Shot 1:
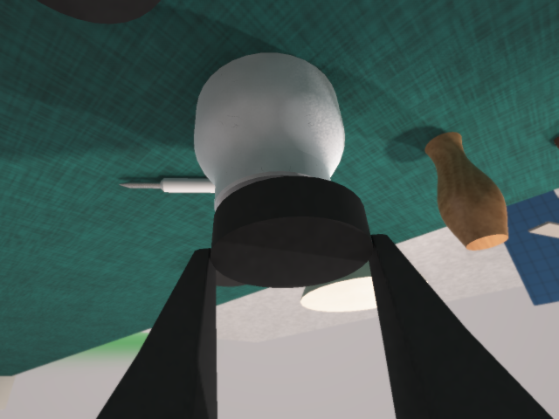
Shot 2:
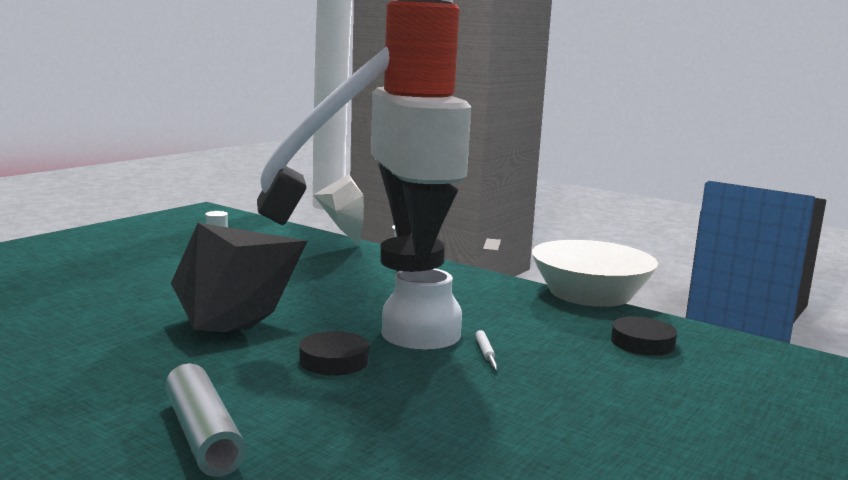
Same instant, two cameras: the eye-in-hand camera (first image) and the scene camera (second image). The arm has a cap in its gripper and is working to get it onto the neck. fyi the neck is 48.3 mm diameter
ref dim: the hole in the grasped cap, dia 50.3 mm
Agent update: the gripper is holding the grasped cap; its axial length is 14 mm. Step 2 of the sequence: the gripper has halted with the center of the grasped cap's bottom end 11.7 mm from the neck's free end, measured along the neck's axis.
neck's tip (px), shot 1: (274, 210)
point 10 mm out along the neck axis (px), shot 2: (424, 264)
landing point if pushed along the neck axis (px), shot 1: (286, 197)
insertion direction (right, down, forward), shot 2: [-0.04, 0.96, 0.27]
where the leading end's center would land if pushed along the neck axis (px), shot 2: (412, 274)
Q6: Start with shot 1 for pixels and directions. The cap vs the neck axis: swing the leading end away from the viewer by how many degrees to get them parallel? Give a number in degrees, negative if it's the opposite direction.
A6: -3
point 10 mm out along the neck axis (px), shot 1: (276, 232)
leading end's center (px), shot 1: (289, 224)
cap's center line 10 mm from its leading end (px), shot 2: (412, 249)
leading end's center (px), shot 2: (412, 261)
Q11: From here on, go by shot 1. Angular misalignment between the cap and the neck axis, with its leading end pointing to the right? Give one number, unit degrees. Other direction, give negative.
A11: 2
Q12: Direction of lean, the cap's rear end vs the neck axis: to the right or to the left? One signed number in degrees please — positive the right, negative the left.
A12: -2
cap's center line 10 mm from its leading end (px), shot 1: (290, 249)
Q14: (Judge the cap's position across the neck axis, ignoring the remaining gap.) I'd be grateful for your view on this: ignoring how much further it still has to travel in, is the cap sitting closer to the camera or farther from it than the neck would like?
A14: closer
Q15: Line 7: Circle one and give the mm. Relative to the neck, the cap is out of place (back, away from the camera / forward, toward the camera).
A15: Forward, toward the camera, 9 mm
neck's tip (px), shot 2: (423, 275)
